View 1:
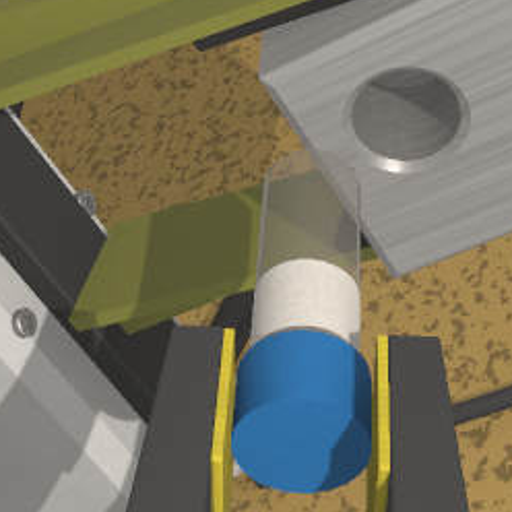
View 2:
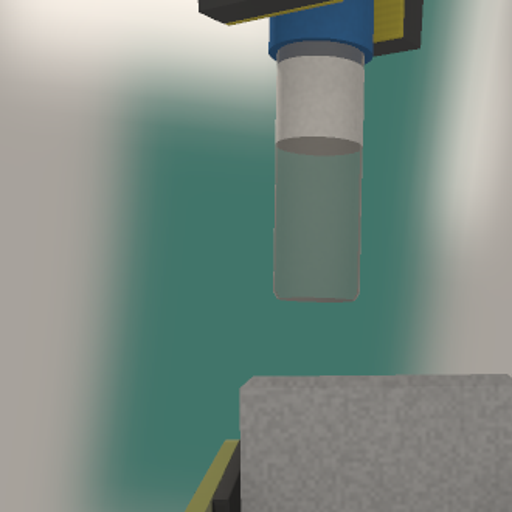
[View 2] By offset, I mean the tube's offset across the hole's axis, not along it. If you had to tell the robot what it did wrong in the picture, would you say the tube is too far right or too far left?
I'd say it's too far left.

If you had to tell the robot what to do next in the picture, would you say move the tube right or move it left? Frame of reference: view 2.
I'd say move it right.

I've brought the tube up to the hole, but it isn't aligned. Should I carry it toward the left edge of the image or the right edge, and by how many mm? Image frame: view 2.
The right edge, 4.1 mm

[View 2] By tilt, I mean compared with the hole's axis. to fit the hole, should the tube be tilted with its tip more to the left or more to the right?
right

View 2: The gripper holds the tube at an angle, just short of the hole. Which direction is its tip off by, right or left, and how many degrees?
Left, 1.7 degrees

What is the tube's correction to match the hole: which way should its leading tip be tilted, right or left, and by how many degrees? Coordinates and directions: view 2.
Right, 1.7 degrees

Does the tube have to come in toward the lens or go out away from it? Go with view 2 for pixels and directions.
out

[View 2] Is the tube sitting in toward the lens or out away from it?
in
